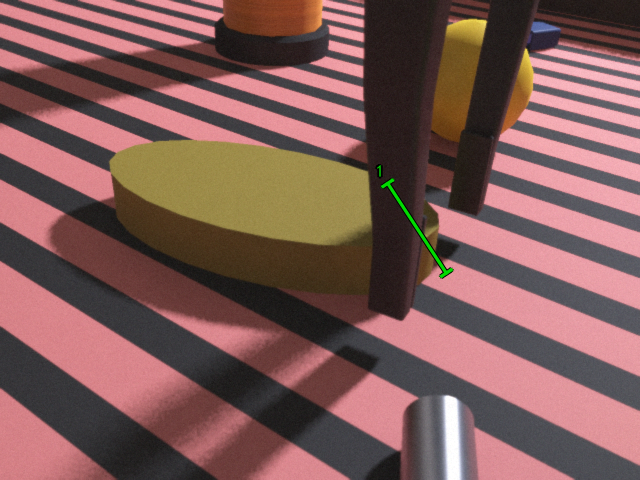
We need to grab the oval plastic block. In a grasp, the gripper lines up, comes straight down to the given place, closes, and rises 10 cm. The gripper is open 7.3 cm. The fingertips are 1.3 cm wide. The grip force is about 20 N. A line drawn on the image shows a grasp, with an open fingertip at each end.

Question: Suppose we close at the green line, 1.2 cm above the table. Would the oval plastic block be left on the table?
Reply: Yes
